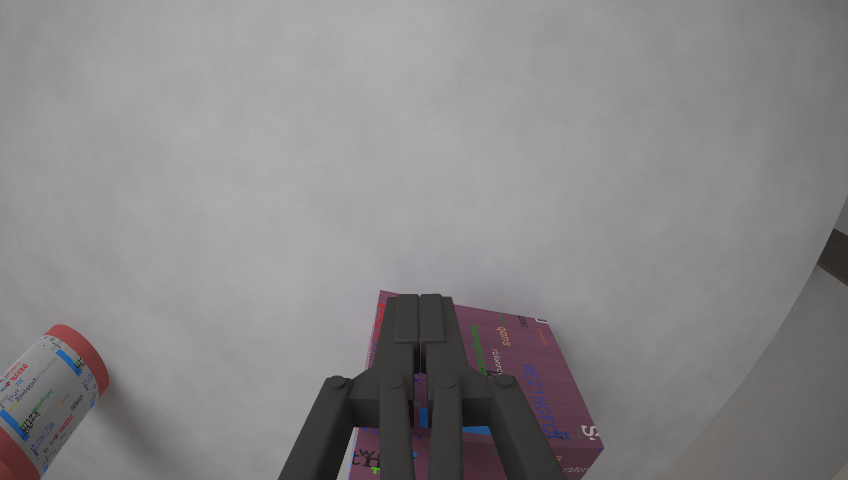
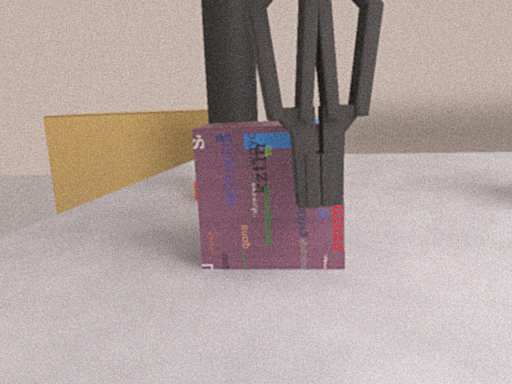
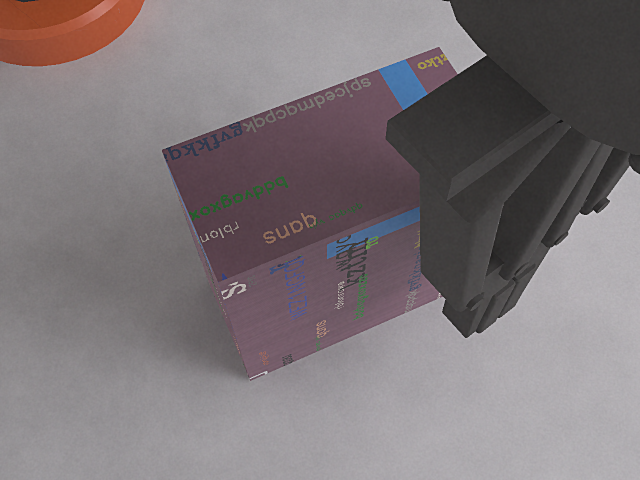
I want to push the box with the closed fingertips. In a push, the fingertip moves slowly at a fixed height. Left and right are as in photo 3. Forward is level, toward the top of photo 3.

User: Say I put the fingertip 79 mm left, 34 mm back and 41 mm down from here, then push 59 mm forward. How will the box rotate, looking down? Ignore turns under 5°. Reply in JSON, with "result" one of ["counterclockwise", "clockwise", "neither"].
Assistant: {"result": "clockwise"}
